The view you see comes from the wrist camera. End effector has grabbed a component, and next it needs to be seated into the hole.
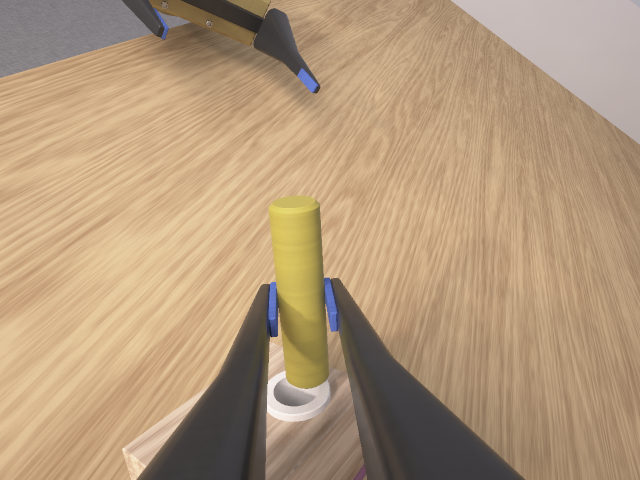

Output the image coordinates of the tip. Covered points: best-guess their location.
(307, 376)

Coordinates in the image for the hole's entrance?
(296, 389)

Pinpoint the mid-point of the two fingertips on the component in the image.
(300, 288)

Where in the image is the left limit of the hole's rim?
(273, 392)

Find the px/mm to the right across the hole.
2.9

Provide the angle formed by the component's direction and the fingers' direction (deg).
90

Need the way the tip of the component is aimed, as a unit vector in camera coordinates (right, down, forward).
[0.05, 0.92, 0.38]

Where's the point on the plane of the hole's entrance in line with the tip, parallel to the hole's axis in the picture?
(309, 391)

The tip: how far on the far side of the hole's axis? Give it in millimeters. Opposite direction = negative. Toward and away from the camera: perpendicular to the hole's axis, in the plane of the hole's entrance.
-1.8
